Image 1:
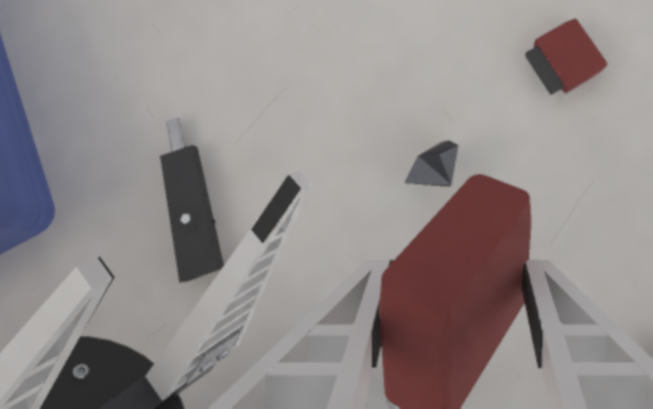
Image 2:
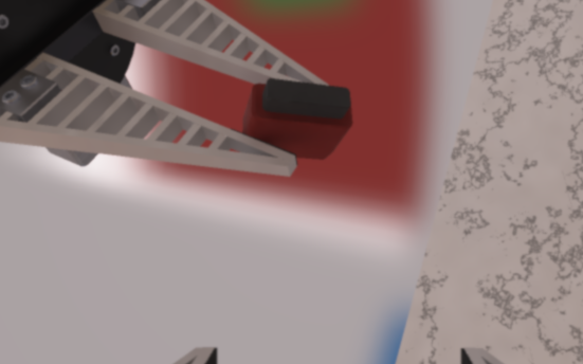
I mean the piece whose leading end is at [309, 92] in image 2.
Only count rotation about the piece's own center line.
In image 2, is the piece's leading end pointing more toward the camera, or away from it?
Toward
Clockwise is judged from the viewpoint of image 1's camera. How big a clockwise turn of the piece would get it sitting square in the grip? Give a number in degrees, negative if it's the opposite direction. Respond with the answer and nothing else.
-31
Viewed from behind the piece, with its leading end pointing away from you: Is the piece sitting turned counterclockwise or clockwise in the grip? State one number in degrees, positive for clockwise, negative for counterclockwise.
31
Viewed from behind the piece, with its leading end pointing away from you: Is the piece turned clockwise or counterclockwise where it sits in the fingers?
Clockwise
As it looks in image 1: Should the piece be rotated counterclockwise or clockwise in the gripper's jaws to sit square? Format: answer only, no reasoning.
Counterclockwise
